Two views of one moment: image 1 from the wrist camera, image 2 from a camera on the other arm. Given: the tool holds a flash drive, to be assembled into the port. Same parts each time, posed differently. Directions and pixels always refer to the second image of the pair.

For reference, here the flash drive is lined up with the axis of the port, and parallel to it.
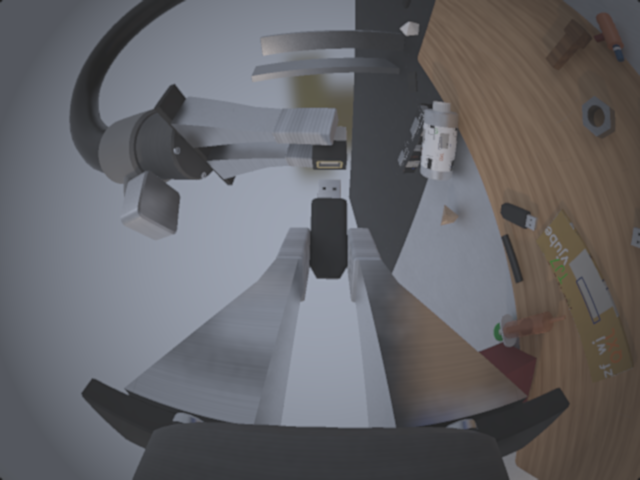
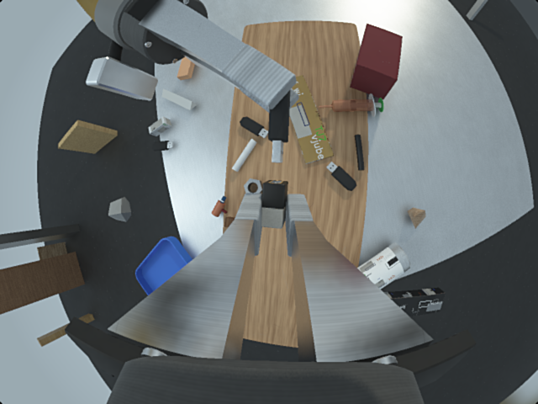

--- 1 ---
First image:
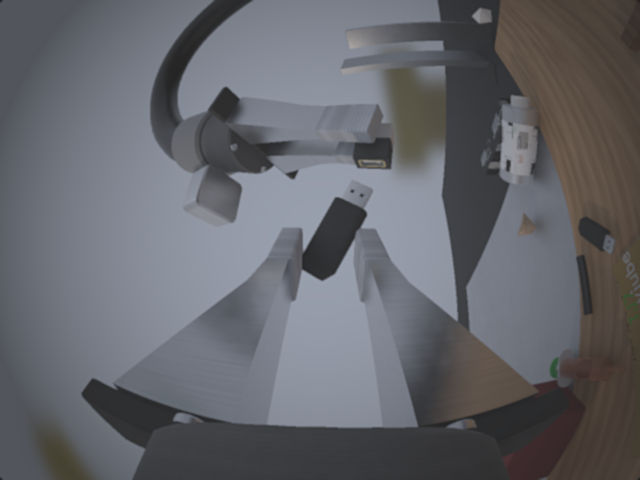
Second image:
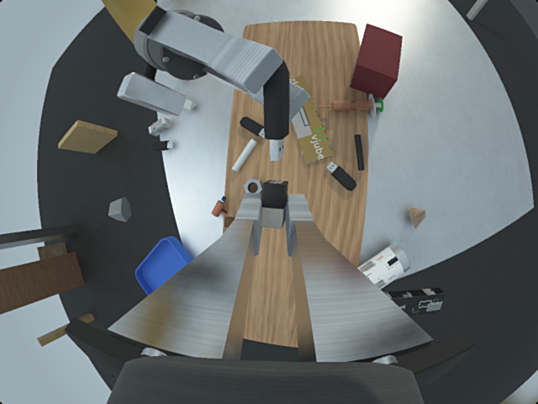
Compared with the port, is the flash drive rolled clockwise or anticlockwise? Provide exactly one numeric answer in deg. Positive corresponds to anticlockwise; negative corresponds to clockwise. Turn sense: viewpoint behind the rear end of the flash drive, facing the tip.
-8

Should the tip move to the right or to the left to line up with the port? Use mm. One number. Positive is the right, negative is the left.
0.2

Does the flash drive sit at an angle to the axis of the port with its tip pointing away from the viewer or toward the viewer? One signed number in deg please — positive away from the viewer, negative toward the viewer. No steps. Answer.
19

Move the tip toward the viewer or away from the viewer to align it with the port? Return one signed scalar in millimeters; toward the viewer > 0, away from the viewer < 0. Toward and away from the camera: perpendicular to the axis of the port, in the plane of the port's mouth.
-3.4
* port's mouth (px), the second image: [276, 181]
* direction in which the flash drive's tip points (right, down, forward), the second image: [0.02, 0.86, 0.50]
